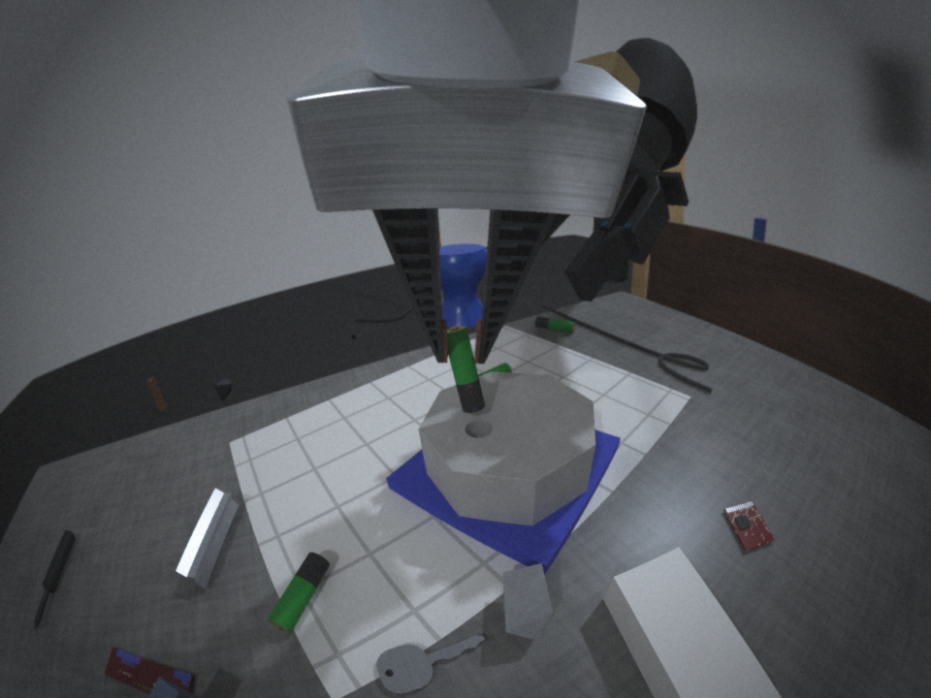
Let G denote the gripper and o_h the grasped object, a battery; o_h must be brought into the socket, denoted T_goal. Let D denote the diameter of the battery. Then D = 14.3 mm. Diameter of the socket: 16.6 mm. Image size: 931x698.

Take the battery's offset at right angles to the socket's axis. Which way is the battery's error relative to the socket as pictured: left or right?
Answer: Left
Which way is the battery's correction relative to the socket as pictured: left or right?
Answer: Right
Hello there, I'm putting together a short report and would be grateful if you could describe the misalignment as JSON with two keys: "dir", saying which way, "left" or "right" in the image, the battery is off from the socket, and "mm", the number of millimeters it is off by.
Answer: {"dir": "left", "mm": 2}
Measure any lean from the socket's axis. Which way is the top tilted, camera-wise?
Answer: Away from the camera.
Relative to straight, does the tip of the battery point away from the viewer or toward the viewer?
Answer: toward
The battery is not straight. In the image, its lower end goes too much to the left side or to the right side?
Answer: right
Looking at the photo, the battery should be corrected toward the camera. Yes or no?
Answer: Yes
